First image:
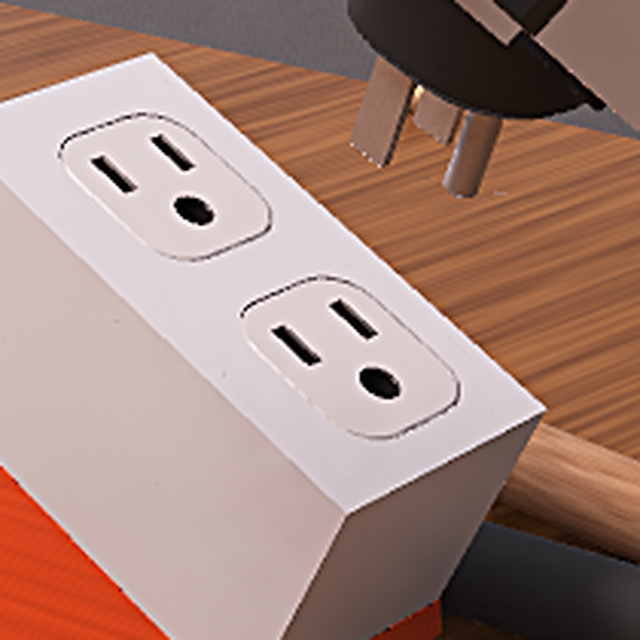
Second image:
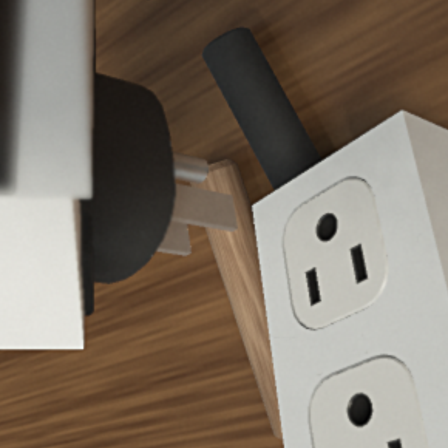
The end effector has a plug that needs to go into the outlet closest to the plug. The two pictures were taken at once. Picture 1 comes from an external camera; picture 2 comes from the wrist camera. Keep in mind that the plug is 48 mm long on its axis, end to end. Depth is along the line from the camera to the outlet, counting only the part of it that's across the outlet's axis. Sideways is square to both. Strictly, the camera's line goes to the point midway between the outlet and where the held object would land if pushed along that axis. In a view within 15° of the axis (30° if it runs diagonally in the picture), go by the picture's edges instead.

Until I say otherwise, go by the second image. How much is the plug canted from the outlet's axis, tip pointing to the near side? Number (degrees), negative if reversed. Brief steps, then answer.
Tip at [206, 200]
20 mm back along its center line: [116, 182]
If it were straight, that would be at [115, 171]
The difference has a component of 4.4 px to the near side
At about 2.88 px/mm, that's 4.4 / 2.88 = 1.5 mm
Its tail end leans asin(1.5 / 20) = 4° that way, so its tip points to the far side
Final answer: -4
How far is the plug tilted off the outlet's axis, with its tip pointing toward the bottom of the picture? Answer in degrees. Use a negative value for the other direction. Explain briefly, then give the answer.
Tip at [206, 200]
20 mm back along its center line: [116, 182]
If it were straight, that would be at [115, 171]
The difference has a component of 10.0 px toward the bottom of the picture
At about 5.86 px/mm, that's 10.0 / 5.86 = 1.7 mm
Its tail end leans asin(1.7 / 20) = 5° that way, so its tip points toward the top of the picture
Final answer: -5
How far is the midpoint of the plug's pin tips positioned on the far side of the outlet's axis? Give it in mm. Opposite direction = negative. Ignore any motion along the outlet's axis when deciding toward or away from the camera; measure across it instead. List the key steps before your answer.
The second image: tip at [206, 200], outlet at [331, 252]
The first image: tip at [427, 165], outlet at [350, 355]
Let g be the gap along the axis, d the offset away from the second image's camera, and s the offset downward in the second image
s ≈ -2.4 mm
In the second image it looks 23.7 mm out along the axis: 0.72 g + 0.69 d + 0.01 s = 23.7
In the first image it looks -2.4 mm across the axis (right is positive): 0.88 d - 0.48 s = -2.4
Solving: g = 36.8 mm, d = -4.0 mm
Final answer: -4.0
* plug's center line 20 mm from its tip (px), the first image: [472, 39]
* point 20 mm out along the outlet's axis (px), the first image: [404, 251]
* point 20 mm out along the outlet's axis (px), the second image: [258, 229]
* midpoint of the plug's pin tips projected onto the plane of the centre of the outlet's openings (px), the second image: [348, 245]
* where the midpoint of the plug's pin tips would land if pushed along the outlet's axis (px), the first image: [327, 363]
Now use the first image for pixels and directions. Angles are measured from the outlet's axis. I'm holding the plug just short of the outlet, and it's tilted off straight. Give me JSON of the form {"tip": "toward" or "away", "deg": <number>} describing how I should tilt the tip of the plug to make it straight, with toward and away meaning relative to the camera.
{"tip": "away", "deg": 2}
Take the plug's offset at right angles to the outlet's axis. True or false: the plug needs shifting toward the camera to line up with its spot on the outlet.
False
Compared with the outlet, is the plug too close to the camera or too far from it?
Too close
